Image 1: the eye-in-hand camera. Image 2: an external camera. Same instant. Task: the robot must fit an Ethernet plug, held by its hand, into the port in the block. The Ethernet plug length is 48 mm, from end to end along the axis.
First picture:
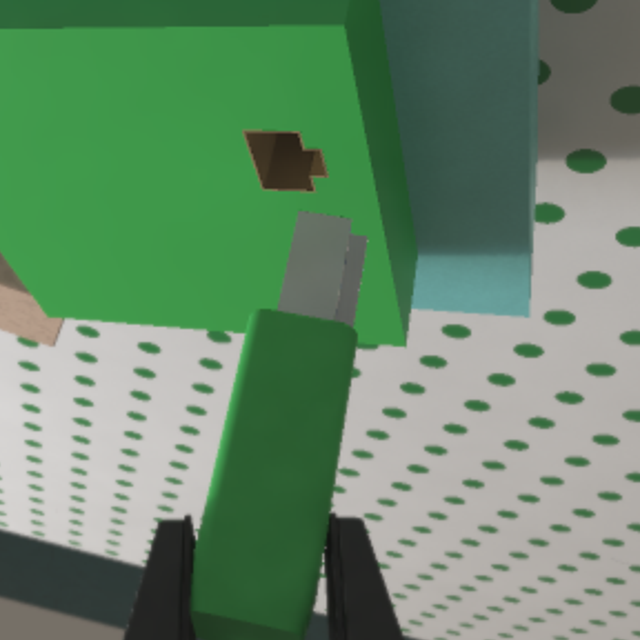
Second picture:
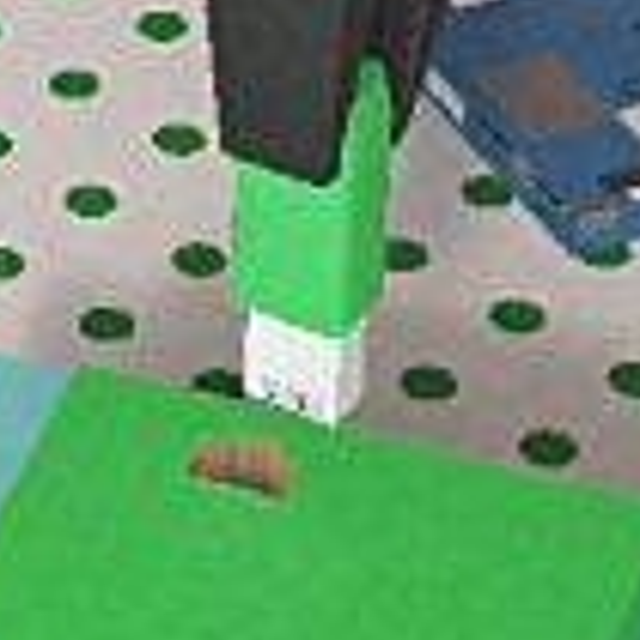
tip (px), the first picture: x=323, y=238
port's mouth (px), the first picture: x=280, y=161
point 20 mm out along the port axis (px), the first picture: x=248, y=294
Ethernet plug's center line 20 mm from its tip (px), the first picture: x=295, y=382
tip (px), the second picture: x=303, y=395
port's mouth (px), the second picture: x=242, y=468
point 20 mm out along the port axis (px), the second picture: x=245, y=336
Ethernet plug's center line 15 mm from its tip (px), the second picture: x=307, y=296
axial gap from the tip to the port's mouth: 8.0 mm
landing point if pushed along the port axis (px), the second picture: x=301, y=447
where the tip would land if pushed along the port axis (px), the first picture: x=333, y=188
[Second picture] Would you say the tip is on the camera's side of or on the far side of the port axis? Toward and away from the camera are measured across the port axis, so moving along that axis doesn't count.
far side
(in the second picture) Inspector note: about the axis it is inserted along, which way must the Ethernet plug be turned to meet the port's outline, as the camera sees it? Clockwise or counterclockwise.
counterclockwise
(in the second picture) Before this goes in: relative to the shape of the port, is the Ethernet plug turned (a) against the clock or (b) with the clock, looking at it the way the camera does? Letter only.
b
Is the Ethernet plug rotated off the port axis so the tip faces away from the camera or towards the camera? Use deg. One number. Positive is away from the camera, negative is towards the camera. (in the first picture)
0
